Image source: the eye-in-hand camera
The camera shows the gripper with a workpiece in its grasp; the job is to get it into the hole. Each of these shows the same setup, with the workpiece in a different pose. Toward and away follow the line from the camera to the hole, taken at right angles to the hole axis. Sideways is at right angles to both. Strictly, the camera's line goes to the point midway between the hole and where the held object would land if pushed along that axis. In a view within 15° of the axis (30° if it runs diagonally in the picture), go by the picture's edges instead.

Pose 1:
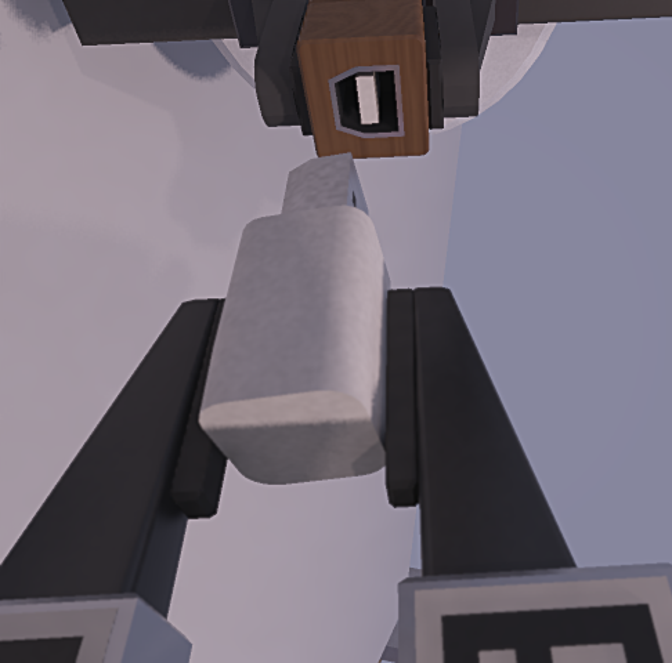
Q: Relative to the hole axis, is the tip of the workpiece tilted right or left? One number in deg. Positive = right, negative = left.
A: 0
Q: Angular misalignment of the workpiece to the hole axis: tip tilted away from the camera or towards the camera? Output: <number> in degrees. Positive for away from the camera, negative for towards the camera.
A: -3
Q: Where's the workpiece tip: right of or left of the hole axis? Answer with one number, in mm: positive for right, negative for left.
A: -3.5

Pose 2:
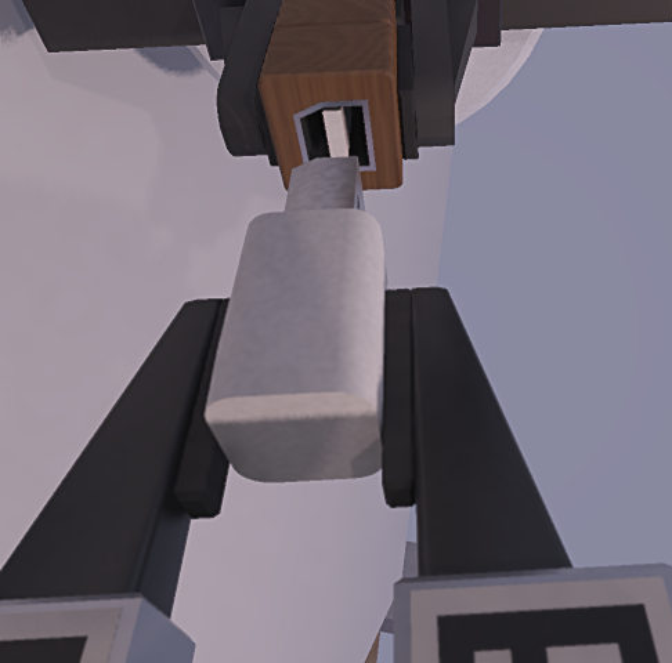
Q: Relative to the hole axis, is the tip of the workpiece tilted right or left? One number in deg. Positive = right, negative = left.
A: 0
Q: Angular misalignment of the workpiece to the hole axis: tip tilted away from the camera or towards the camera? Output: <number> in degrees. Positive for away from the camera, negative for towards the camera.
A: 0
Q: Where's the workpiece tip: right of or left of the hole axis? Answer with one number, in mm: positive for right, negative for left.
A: 0.0

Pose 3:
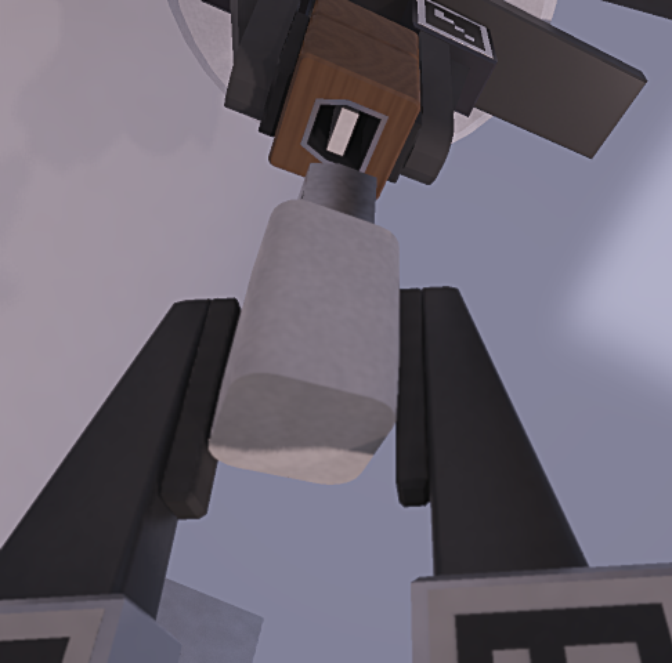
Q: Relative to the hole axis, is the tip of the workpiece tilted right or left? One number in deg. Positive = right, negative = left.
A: 0
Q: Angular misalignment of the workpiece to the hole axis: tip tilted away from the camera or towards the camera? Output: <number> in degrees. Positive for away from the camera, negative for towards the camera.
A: 0
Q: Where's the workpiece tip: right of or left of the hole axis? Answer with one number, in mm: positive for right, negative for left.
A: 0.1

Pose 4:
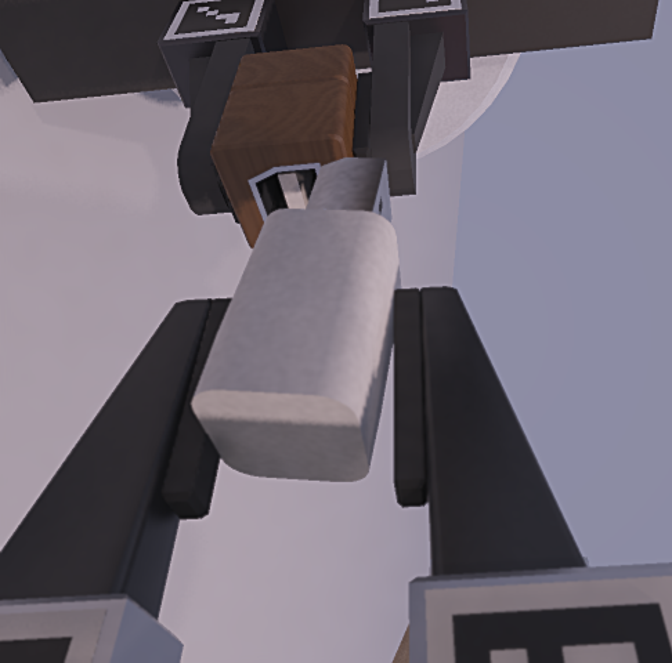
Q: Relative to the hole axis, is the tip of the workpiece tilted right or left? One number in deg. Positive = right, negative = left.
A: 8
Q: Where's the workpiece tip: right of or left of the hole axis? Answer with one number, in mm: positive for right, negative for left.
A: 7.3

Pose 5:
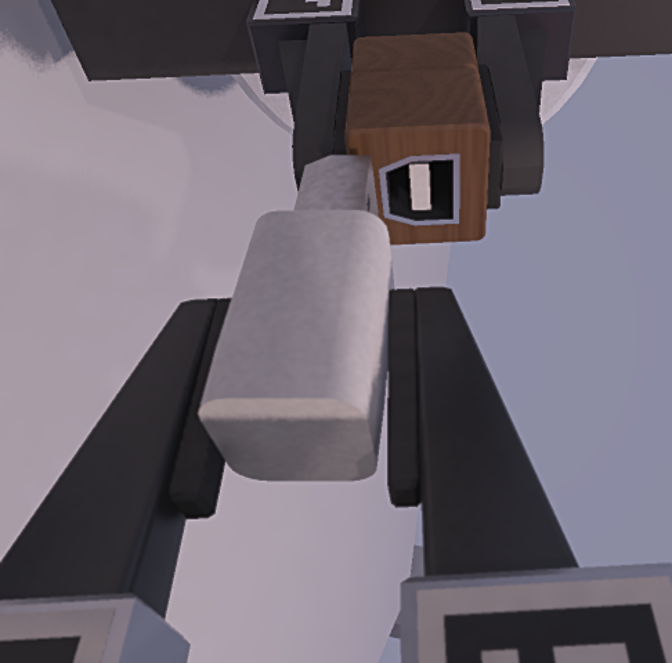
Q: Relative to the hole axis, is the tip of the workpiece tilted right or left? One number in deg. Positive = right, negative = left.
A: 4
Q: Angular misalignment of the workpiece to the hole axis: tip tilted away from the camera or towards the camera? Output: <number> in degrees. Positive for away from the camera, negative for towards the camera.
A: -1
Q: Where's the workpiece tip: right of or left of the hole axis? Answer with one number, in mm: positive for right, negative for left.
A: -8.9

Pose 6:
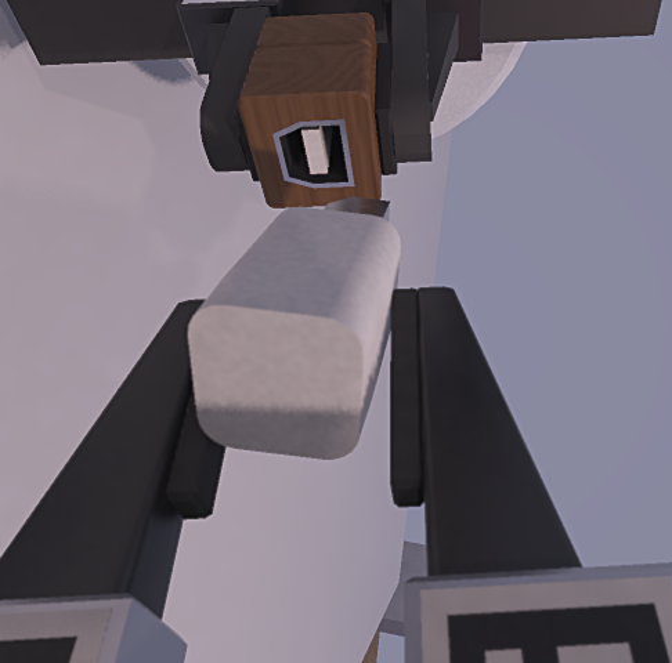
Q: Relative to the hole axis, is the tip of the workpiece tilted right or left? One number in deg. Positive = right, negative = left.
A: 10
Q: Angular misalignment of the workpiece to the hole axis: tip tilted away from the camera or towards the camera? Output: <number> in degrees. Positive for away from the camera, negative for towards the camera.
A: 18
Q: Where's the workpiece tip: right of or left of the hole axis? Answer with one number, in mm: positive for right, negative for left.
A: 6.2

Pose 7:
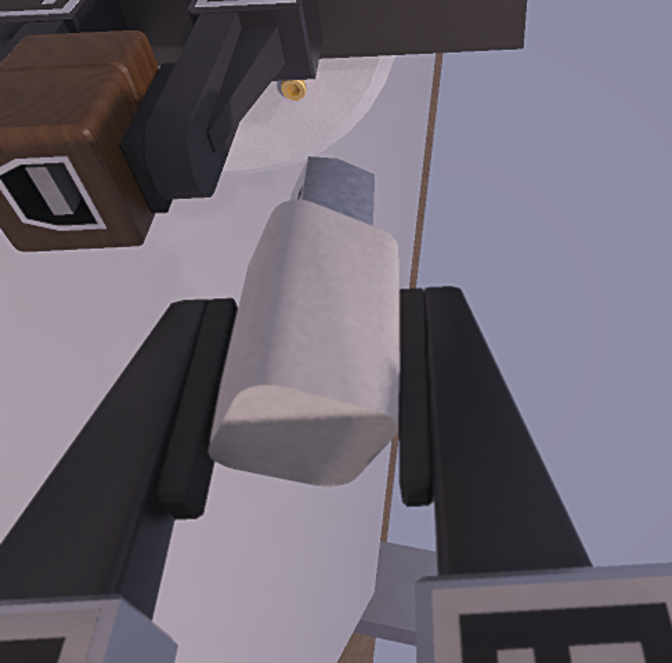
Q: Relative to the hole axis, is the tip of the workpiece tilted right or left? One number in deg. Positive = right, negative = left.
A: 0
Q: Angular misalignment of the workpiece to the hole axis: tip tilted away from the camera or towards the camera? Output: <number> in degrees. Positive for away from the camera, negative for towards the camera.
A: 0
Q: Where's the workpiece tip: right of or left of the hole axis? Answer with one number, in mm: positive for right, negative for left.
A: 27.0

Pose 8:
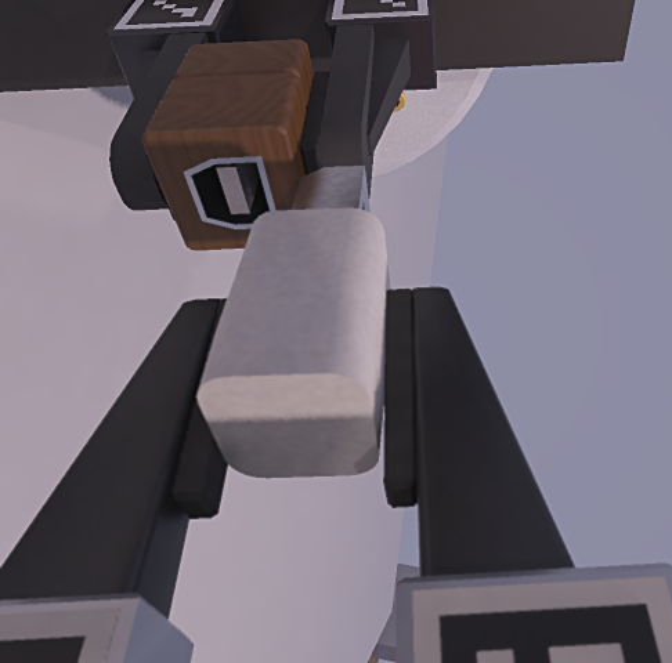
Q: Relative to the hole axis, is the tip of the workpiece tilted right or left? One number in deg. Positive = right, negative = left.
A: 3
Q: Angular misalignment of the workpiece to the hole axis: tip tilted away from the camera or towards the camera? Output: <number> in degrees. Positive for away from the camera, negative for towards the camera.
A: 2
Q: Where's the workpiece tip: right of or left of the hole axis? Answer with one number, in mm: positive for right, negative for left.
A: 11.4
